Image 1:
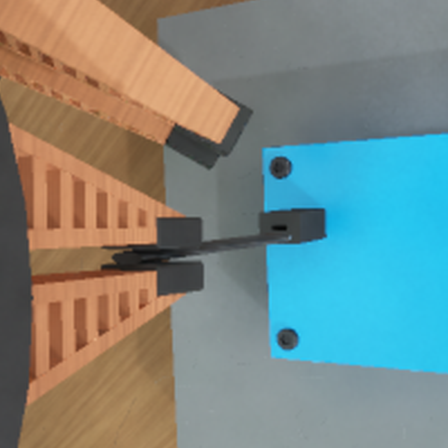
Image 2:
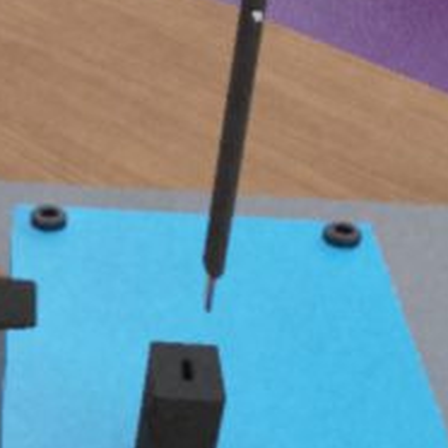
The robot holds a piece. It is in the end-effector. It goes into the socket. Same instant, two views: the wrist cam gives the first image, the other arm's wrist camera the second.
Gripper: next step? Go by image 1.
Turn the piece 2° counterclockwise, as seen from its tail end. Move the piece 2 mm up in the image and 4 mm farther from the camera. Then guide it straight in.
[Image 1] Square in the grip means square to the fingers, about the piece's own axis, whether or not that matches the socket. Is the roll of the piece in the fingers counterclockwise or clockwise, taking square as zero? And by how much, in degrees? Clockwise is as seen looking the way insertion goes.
Can't tell exactly from this view: somewhere between 21° clockwise and 6° counterclockwise. A closer look or another angle would help.
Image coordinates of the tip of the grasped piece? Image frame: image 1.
(284, 236)
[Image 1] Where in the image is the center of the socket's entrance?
(279, 227)
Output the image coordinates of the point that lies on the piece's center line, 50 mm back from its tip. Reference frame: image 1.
(168, 252)
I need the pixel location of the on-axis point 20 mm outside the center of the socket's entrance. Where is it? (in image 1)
(240, 234)
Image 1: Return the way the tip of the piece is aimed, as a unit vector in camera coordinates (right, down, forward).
[0.57, -0.05, 0.82]
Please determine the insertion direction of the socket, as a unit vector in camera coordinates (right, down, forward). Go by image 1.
[0.57, -0.07, 0.82]
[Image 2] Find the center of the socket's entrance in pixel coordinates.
(187, 370)
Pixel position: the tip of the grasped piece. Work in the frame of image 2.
(207, 304)
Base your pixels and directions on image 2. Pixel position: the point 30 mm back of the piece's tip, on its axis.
(246, 47)
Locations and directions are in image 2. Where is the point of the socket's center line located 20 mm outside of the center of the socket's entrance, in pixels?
(214, 214)
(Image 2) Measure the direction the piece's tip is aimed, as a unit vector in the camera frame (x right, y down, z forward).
[0.00, 0.80, 0.61]
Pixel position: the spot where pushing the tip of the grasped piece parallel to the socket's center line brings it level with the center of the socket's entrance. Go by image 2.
(199, 349)
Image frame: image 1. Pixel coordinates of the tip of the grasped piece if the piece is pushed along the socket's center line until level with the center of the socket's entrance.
(295, 234)
